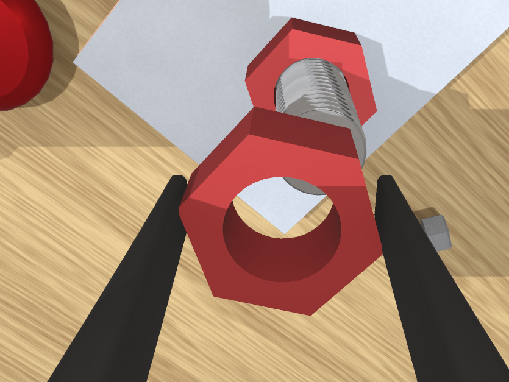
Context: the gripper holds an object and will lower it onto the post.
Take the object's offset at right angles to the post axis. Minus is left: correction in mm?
8.2 mm
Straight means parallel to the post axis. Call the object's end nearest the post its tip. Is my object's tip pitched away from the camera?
Yes.
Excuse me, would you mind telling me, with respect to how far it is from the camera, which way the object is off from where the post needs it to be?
Too far from the camera
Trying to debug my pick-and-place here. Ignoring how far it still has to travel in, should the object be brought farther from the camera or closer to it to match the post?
Closer
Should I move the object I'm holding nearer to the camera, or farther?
I should move it nearer.
